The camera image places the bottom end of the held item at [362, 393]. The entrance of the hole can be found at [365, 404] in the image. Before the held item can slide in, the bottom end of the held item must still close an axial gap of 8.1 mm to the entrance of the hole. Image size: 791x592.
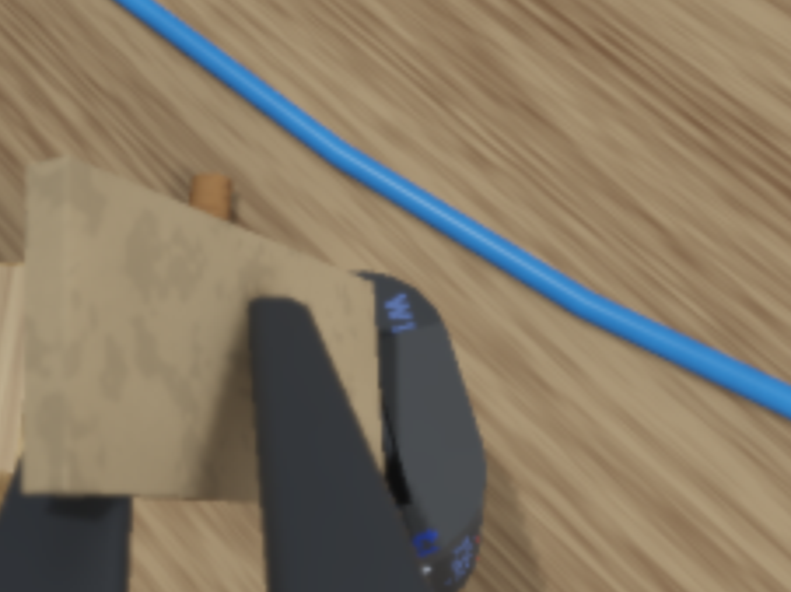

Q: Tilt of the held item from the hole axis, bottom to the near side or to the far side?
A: Far side
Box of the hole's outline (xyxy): [321, 303, 412, 512]
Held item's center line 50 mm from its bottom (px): [136, 341]
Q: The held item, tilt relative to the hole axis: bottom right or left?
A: Right
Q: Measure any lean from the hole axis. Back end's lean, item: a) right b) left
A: b
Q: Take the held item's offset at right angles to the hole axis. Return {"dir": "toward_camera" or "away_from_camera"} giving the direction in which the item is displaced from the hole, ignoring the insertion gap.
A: {"dir": "toward_camera"}
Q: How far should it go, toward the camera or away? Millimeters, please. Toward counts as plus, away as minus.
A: -1.0 mm
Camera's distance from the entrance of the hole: 16.1 cm
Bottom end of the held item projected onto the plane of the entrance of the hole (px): [367, 411]
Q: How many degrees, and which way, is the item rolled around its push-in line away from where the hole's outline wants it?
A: 14° clockwise.
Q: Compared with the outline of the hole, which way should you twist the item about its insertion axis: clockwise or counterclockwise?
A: Twist it counterclockwise.
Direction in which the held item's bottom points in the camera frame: [0.55, 0.17, 0.81]
